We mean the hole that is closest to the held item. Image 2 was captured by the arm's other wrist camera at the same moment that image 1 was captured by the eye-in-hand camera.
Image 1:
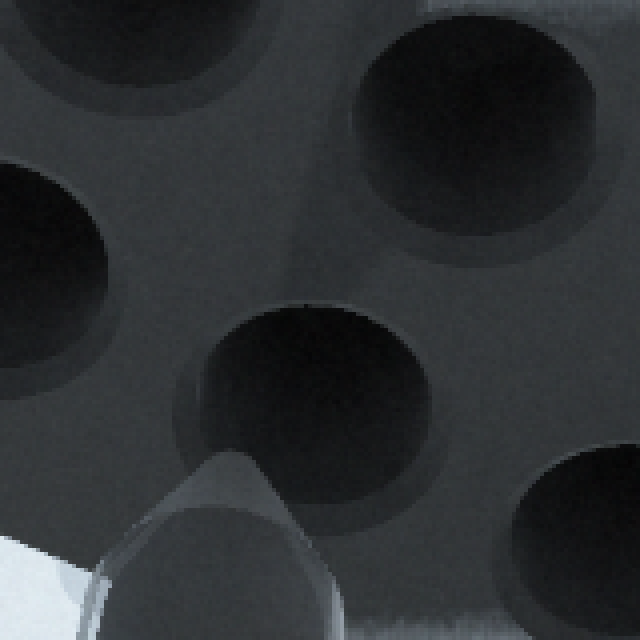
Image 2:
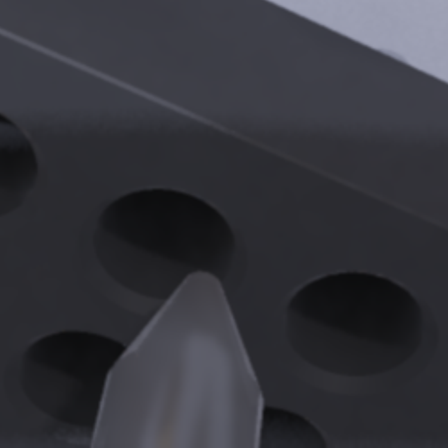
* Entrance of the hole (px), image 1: (312, 420)
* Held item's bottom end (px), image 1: (230, 476)
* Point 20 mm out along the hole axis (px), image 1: (295, 605)
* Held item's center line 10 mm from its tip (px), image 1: (220, 560)
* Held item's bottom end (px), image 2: (202, 284)
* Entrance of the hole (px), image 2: (162, 254)
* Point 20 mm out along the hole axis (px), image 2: (139, 372)
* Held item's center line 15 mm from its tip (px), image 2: (186, 384)
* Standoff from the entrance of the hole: 5.9 mm
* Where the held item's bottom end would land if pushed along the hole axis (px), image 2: (207, 252)
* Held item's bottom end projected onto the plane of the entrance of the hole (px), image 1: (237, 426)
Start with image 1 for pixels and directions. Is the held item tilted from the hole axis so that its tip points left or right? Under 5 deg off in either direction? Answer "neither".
neither
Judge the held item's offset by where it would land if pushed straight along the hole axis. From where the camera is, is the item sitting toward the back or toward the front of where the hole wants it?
back
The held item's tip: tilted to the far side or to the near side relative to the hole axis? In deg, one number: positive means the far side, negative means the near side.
5.2
